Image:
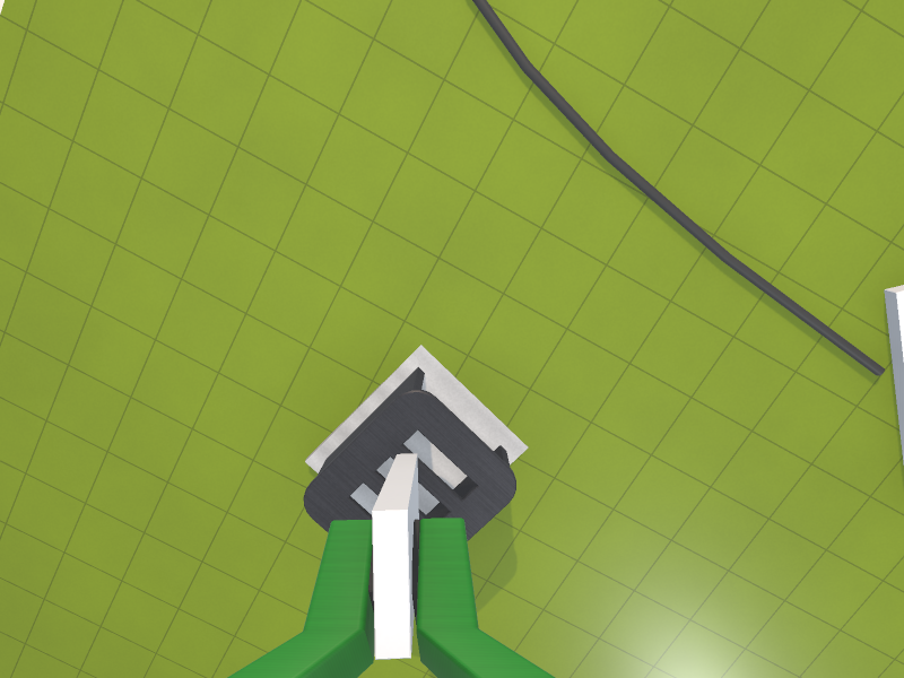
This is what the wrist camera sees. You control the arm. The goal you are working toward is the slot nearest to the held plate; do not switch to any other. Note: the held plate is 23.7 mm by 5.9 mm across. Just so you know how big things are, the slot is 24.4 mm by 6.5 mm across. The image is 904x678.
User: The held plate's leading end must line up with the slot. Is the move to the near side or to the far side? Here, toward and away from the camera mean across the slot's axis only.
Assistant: Far side
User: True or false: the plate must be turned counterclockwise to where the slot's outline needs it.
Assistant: True
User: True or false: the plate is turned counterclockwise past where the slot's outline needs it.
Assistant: False
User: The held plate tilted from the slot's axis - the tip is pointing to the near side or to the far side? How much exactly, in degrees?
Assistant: Far side, 15°
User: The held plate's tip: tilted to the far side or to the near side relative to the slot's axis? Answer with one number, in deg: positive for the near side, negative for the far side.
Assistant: -15
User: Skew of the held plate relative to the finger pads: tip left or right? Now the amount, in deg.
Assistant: Left, 3°
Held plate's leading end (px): (408, 495)
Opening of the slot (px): (412, 492)
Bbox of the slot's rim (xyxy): [374, 457, 450, 526]
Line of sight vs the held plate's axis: 11°
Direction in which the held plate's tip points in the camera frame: [-0.03, 0.06, 1.00]
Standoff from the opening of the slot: 4.1 mm
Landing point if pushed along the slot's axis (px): (409, 489)
